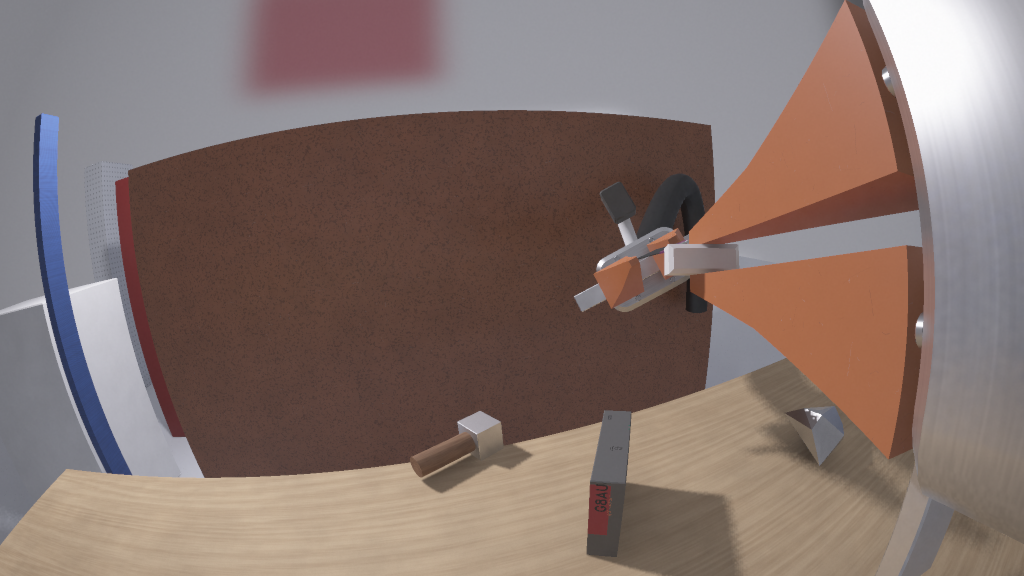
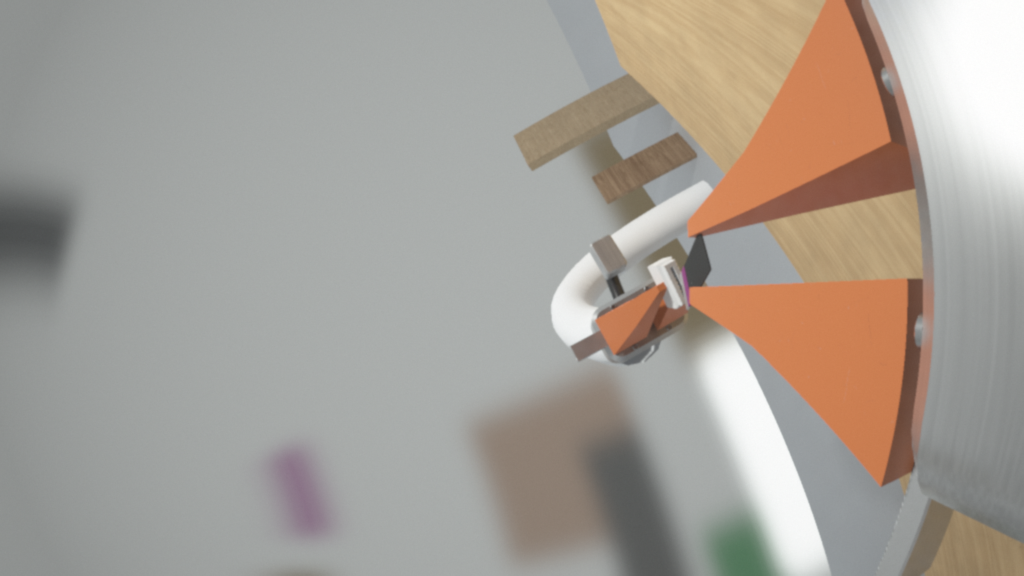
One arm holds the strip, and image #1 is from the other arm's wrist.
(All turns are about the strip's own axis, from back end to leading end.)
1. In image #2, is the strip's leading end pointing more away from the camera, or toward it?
Away
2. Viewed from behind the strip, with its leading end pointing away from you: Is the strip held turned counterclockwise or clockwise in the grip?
Counterclockwise
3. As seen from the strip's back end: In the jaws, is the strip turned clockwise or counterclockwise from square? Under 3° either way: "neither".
Counterclockwise
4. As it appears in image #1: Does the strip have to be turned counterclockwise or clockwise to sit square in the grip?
Counterclockwise
